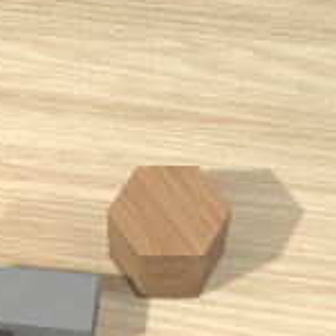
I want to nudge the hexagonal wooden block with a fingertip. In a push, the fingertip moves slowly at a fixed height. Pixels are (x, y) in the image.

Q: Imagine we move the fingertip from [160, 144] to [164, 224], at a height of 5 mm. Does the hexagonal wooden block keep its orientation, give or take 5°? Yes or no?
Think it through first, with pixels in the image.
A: In the image, it goes mostly down.
The center of mass is at [167, 233]. Projected to the push's height, it's at [166, 249].
The push's line passes through the center of mass.
Pushing down, through the center of mass, slides it with almost no turn.
Answer: Yes
